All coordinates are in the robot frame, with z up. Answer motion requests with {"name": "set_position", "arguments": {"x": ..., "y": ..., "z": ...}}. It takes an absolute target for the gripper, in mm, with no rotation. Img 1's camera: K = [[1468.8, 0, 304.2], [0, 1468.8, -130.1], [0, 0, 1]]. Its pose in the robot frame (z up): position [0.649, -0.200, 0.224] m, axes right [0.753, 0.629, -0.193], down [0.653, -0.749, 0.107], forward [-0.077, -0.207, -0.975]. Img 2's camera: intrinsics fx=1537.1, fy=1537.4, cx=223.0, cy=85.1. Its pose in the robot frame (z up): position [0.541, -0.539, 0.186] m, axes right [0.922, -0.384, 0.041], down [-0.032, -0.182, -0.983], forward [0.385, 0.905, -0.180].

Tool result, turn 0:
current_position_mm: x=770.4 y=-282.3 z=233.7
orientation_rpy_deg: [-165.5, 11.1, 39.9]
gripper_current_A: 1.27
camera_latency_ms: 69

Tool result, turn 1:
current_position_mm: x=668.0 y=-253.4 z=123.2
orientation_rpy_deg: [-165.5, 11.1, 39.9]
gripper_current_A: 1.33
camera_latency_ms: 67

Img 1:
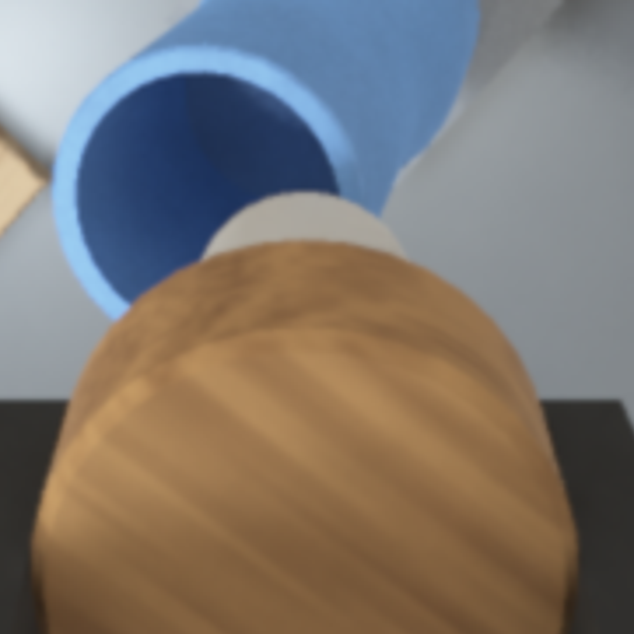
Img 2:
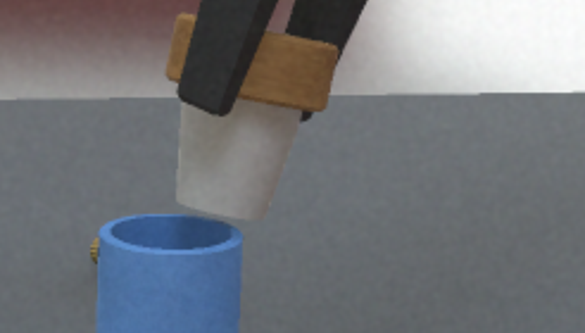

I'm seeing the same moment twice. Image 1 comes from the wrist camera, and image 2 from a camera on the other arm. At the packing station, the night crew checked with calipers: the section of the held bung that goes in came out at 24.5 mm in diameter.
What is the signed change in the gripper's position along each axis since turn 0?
x=-102.4 y=28.9 z=-110.5
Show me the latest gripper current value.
1.33 A
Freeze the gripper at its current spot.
{"name": "set_position", "arguments": {"x": 668.0, "y": -253.4, "z": 123.2}}
